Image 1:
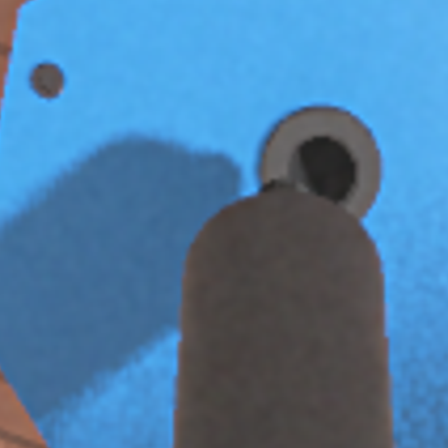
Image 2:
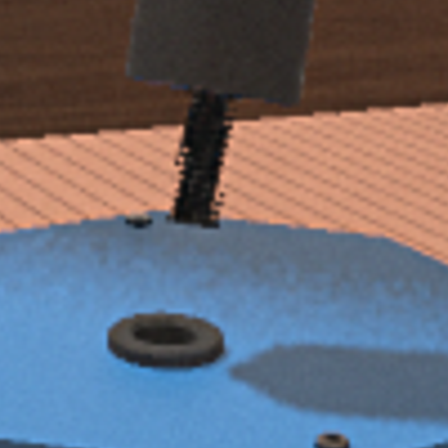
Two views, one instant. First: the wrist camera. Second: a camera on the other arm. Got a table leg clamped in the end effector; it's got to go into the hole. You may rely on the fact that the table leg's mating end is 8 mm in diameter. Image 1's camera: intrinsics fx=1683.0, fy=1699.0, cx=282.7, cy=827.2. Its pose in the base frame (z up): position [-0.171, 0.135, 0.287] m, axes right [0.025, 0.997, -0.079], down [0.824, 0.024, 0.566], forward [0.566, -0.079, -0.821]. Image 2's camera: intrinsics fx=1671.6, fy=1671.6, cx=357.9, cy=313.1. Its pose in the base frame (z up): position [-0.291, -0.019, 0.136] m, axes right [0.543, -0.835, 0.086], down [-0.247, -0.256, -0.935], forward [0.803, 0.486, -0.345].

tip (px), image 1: (283, 205)
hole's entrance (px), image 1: (320, 174)
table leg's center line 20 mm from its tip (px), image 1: (283, 292)
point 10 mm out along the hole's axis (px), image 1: (316, 193)
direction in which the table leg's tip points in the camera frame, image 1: [0.00, -0.76, 0.66]
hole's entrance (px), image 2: (166, 331)
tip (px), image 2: (192, 224)
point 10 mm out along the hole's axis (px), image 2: (169, 265)
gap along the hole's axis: 17.1 mm
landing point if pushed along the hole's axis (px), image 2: (185, 339)
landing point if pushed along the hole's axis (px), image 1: (293, 171)

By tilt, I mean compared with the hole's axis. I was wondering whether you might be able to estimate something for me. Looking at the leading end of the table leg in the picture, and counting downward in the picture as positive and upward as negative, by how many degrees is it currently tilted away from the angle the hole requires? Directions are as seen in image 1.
-14°

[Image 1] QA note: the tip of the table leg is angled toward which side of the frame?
Left

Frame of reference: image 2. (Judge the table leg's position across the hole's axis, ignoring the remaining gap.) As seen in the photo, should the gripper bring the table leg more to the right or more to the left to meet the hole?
It should bring it more to the left.
